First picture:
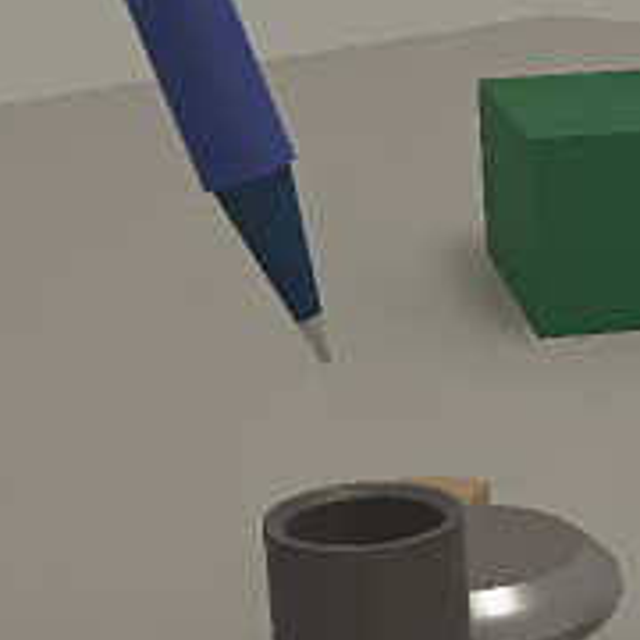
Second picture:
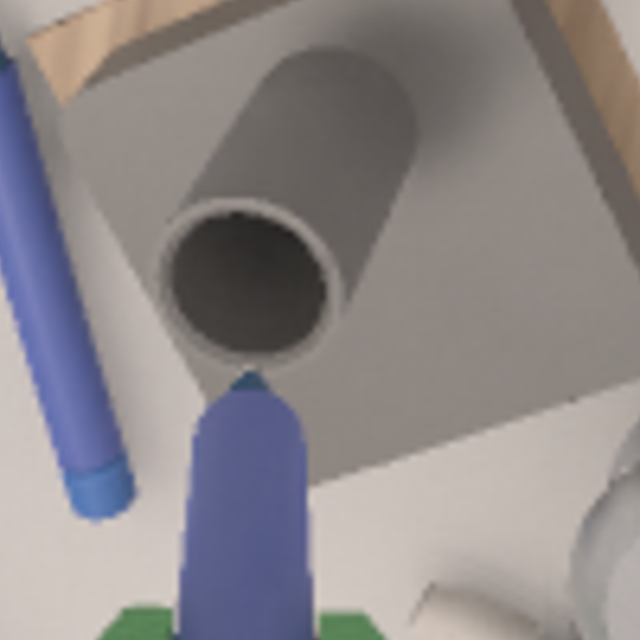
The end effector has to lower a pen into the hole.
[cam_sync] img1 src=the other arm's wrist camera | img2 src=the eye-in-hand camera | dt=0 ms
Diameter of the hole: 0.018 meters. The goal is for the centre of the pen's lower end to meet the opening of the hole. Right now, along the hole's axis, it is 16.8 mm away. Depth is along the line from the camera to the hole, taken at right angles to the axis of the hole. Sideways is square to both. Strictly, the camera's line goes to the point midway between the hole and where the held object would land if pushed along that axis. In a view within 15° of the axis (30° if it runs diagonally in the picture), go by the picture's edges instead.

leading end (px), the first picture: (327, 363)
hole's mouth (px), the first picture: (363, 514)
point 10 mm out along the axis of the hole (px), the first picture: (357, 430)
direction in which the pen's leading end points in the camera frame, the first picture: [0.34, 0.91, 0.25]
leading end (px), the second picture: (250, 368)
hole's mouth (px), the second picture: (244, 289)
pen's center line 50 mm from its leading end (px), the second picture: (246, 554)
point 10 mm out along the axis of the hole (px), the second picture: (222, 331)
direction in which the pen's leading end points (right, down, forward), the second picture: [-0.03, -0.21, 0.98]
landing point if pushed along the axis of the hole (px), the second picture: (287, 296)
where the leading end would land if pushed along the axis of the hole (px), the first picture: (338, 504)
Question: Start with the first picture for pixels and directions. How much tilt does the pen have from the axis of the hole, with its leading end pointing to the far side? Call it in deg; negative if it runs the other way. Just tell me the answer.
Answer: -4.0
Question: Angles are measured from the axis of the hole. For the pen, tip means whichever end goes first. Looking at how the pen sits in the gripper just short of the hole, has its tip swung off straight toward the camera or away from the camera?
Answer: Its tip has swung 4.0° toward the camera.
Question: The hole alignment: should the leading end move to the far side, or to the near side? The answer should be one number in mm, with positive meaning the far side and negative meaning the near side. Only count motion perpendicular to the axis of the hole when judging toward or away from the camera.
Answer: -4.1
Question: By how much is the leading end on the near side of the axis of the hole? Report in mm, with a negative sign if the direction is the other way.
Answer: -4.1
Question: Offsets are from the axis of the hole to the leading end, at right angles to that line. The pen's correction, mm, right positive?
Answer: 2.7 mm
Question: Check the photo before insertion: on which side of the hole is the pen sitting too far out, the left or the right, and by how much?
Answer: The left, 2.7 mm
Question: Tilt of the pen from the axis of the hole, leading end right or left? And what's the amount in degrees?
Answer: right, 17.5 degrees
